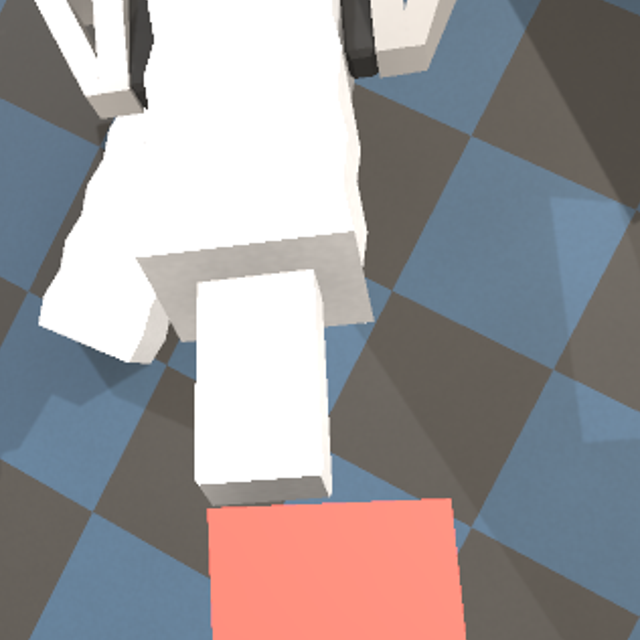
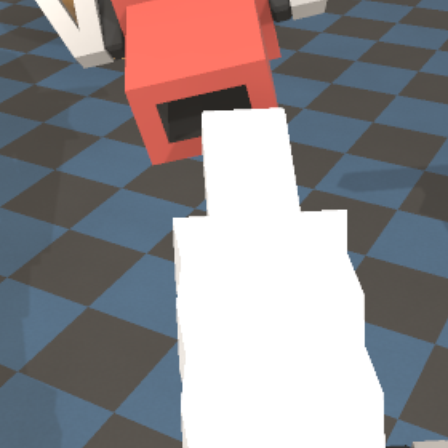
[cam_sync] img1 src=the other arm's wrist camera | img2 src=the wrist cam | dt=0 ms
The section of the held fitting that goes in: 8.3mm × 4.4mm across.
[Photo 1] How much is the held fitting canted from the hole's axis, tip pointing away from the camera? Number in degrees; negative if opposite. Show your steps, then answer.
Tip at (264, 491)
30 mm back along its center line: (257, 129)
If it were straight, that would be at (242, 84)
The difference has a component of 38.5 px away from the camera
At about 6.33 px/mm, that's 38.5 / 6.33 = 6.1 mm
Its back end leans asin(6.1 / 30) = 12° that way, so its tip points towards the camera
=> -12
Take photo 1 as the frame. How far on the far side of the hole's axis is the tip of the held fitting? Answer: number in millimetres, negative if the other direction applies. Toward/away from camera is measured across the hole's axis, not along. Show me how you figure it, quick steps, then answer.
Photo 1: tip at (264, 491), hole at (321, 515)
Photo 2: tip at (242, 122), hole at (206, 114)
Let g be the gap along the axis, d the offset away from photo 1's camera, and s the offset to the right in photo 1
s ≈ -3.5 mm
In photo 1 it looks 1.7 mm out along the axis: 0.99 g - 0.13 d = 1.7
In photo 2 it looks 1.1 mm out along the axis: 0.63 g + 0.77 d + 0.06 s = 1.1
Solving: g = 1.8 mm, d = 0.3 mm
=> 0.3
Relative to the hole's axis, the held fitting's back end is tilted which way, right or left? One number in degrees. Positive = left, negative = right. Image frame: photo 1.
-2
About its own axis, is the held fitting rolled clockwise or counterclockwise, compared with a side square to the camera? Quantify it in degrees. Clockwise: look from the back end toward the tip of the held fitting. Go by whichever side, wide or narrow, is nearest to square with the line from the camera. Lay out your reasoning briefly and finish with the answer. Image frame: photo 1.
Across its tip, its midline runs from (205, 495) to (325, 486)
Square to the camera, that would run from (204, 491) to (325, 490)
So it's rolled about 10° clockwise
=> clockwise, 10 degrees
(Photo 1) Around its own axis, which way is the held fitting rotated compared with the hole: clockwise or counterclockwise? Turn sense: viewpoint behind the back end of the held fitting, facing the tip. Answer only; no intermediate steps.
clockwise
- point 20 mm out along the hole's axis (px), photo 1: (300, 227)
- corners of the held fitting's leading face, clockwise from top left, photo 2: (203, 111), (282, 107), (279, 133), (203, 136)
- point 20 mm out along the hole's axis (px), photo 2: (220, 260)
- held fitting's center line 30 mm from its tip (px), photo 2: (274, 412)
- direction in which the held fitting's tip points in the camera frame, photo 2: [-0.05, -0.77, 0.64]
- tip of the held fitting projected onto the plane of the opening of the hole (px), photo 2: (240, 111)
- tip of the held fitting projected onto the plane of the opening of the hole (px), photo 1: (266, 518)
